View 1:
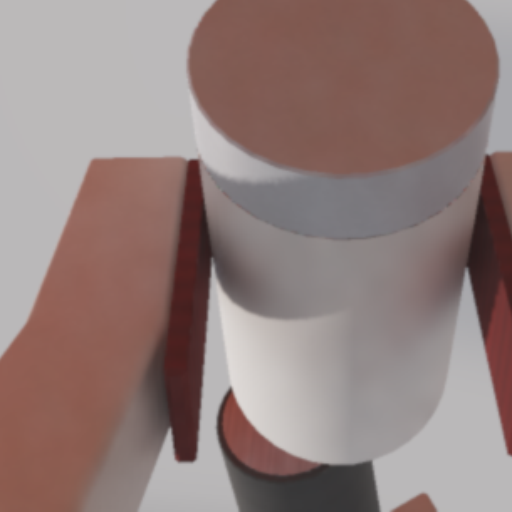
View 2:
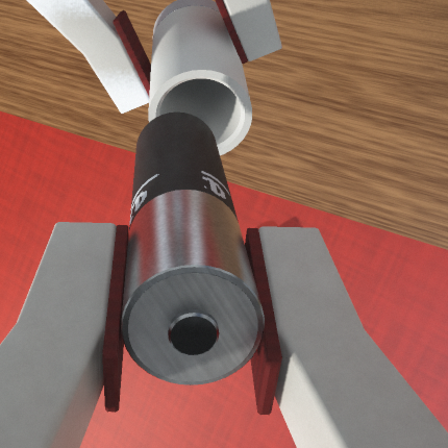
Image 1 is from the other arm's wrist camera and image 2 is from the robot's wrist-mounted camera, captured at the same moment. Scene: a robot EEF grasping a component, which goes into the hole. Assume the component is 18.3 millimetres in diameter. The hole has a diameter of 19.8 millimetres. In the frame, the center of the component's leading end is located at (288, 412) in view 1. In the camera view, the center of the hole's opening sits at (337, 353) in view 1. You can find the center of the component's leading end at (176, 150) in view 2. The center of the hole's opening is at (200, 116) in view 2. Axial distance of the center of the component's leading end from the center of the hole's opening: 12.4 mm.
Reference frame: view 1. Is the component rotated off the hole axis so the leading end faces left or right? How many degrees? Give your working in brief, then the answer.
Leading end at (288, 412)
10 mm back along its center line: (300, 462)
If it were straight, that would be at (290, 447)
The difference has a component of 9.2 px right
At about 7.75 px/mm, that's 9.2 / 7.75 = 1.2 mm
Its tail end leans asin(1.2 / 10) = 7° that way, so its leading end points left
=> 7° left
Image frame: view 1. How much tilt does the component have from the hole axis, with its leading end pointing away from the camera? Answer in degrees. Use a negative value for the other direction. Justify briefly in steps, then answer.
Leading end at (288, 412)
10 mm back along its center line: (300, 462)
If it were straight, that would be at (290, 447)
The difference has a component of 15.5 px closer to the camera
At about 7.83 px/mm, that's 15.5 / 7.83 = 2.0 mm
Its tail end leans asin(2.0 / 10) = 12° that way, so its leading end points farther from the camera
=> 12
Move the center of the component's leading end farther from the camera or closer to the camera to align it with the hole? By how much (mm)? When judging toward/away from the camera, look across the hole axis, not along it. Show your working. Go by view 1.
View 1: leading end at (288, 412), hole at (337, 353)
View 2: leading end at (176, 150), hole at (200, 116)
Let g be the gap along the axis, d the offset away from view 1's camera, and s the offset to the right in view 1
s ≈ -5.9 mm
In view 1 it looks 7.1 mm out along the axis: 0.47 g - 0.88 d - 0.05 s = 7.1
In view 2 it looks 7.1 mm out along the axis: 0.51 g + 0.81 d - 0.29 s = 7.1
Solving: g = 12.4 mm, d = -1.1 mm
=> 1.1 mm farther
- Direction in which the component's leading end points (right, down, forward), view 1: [-0.14, -0.85, -0.51]
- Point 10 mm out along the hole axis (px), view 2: (202, 139)
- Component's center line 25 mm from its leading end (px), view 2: (180, 196)
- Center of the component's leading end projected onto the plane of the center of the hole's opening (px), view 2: (175, 121)
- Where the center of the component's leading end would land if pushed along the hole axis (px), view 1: (285, 364)
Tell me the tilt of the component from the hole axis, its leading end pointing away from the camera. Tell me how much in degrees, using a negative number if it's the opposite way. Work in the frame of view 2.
13
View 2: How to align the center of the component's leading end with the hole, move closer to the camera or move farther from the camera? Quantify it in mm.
1.1 mm closer
